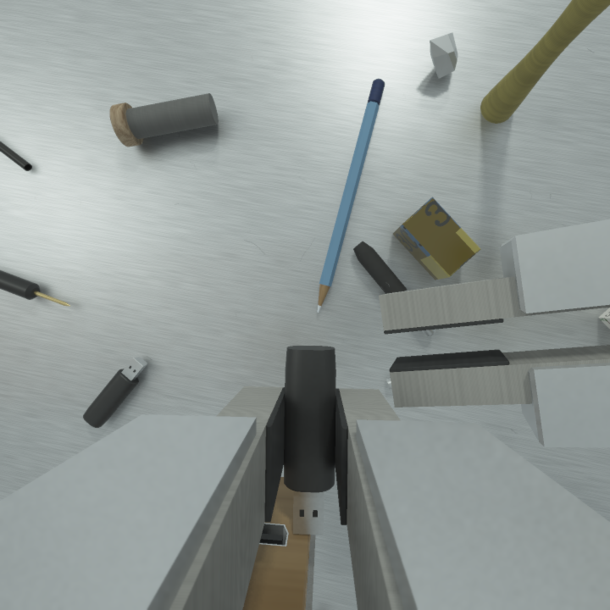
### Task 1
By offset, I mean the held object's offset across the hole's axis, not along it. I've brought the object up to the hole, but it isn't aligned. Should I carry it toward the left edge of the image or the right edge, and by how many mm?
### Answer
The left edge, 10.1 mm

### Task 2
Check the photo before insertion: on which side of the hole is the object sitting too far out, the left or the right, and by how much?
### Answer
The right, 10.1 mm

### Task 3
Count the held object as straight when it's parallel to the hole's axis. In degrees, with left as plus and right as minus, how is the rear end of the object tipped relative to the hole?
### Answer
+2°

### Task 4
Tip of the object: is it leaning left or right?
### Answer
Right.

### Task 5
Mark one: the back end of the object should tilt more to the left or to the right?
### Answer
right

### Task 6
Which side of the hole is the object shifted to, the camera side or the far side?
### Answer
The far side, 3.1 mm.
